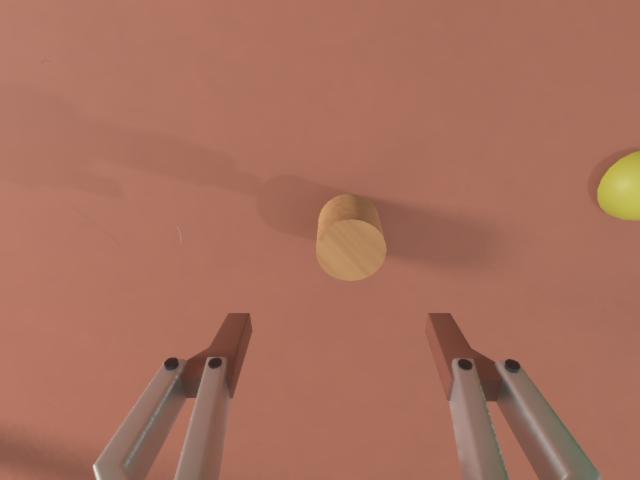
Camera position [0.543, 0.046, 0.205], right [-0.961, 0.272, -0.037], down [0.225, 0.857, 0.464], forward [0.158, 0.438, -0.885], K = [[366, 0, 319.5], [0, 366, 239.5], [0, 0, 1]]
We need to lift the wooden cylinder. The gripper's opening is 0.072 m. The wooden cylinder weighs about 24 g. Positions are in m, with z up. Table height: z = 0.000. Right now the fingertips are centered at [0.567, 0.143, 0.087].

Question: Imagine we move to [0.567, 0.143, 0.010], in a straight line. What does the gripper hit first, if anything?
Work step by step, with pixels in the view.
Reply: Path of the gripper's tip: [337, 322] to [336, 237]
Height above the table: 0.087 m to 0.010 m
Nothing is in the way.
Answer: Nothing

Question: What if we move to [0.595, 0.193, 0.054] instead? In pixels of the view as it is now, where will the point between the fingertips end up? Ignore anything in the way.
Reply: [311, 360]

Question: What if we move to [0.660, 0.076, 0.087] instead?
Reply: [49, 233]

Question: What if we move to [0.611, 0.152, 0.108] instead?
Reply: [236, 397]

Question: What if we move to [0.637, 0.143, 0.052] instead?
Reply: [209, 304]

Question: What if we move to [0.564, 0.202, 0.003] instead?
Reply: [363, 306]

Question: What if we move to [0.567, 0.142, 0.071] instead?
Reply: [336, 296]

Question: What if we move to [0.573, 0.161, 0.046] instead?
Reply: [335, 300]

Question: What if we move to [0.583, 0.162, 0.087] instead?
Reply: [314, 362]
